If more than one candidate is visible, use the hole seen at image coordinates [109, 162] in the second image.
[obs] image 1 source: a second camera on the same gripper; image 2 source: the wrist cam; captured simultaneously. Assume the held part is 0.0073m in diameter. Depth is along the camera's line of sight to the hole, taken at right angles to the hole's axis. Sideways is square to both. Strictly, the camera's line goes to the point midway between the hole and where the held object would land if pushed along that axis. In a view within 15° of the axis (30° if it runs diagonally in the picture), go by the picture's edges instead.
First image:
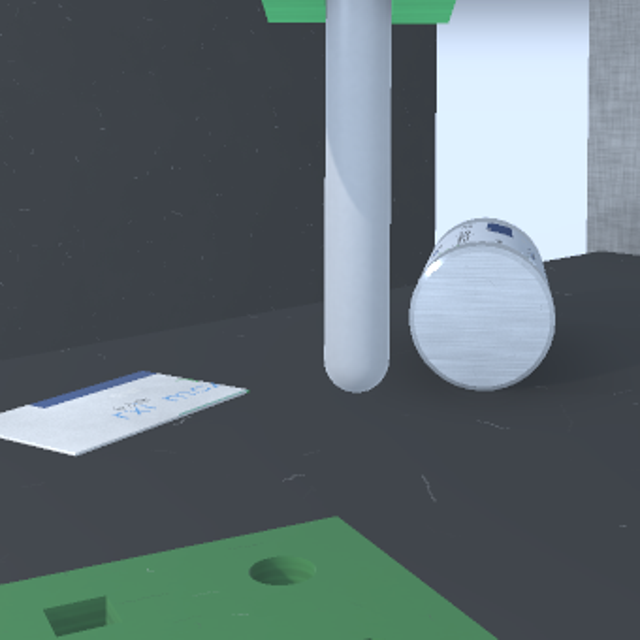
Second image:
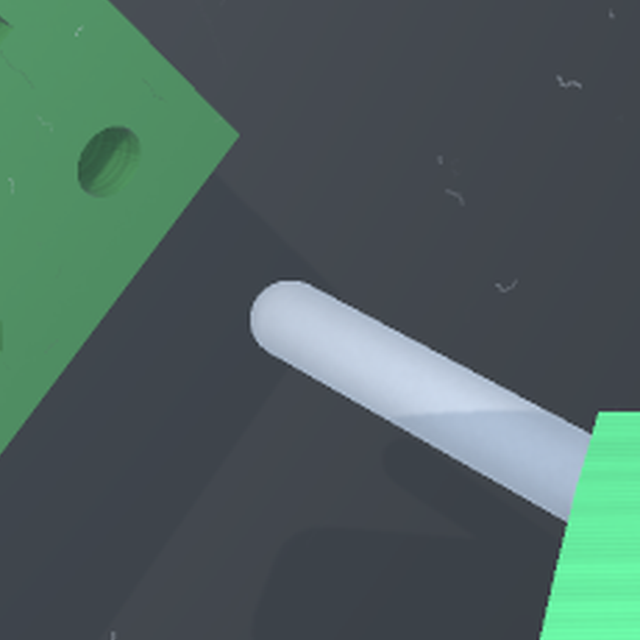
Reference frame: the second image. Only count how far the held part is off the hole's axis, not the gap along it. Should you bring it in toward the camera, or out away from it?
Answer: In toward the camera
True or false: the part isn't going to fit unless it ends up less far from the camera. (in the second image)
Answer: True
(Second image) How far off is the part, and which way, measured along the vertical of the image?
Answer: 4.9 mm toward the bottom
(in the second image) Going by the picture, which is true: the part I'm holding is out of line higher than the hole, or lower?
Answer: lower
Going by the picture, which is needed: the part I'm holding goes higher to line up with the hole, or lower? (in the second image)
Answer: higher
